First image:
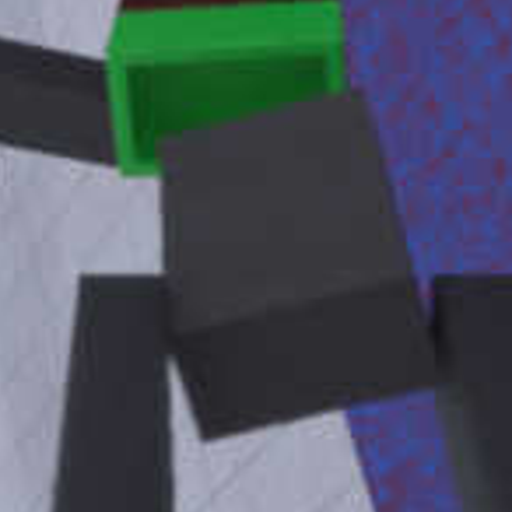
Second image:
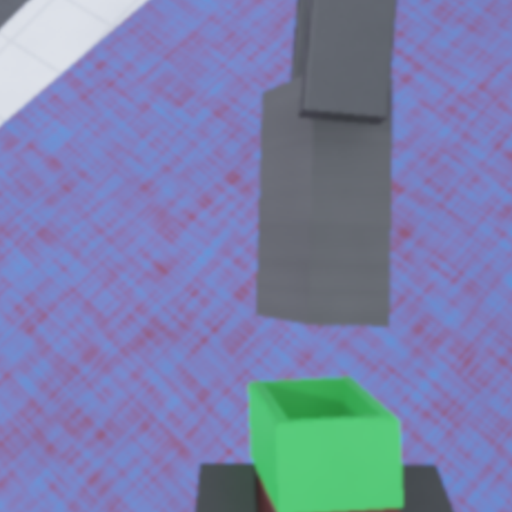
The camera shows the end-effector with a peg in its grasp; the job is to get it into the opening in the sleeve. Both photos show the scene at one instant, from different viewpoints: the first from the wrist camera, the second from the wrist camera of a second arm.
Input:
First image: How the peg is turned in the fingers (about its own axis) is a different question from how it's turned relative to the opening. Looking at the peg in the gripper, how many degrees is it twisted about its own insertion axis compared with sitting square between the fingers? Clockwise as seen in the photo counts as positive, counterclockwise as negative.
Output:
-16°
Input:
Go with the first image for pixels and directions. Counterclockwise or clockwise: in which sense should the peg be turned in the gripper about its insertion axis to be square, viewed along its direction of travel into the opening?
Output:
Clockwise
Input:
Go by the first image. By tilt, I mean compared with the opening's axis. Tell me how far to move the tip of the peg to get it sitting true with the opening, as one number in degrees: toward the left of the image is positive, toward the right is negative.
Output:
-6°
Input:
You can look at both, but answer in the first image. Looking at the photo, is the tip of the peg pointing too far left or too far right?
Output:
It's pointing too far left.
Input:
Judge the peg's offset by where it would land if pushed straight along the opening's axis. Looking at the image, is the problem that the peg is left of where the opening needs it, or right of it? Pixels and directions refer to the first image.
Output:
It's right of it.
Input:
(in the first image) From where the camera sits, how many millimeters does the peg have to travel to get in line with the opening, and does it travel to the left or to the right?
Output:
4.7 mm, to the left
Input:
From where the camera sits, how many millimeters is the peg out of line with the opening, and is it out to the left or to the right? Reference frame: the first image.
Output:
4.7 mm, to the right
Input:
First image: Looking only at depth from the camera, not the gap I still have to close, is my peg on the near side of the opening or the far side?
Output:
It's on the far side.
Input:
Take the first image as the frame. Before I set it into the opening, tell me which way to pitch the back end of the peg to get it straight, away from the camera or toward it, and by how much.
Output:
Toward the camera by 4°
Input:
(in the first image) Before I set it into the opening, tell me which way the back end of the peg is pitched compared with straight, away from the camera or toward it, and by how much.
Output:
Away from the camera by 4°
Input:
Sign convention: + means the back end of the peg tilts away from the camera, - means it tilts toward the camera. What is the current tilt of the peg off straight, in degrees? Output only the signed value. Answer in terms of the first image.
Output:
+4
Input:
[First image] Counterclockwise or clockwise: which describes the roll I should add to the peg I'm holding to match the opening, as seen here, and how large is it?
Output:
Clockwise, 10°.
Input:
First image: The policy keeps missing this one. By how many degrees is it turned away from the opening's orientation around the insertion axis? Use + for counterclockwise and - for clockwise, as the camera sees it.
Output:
10°
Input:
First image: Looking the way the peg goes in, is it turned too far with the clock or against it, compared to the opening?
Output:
Against it
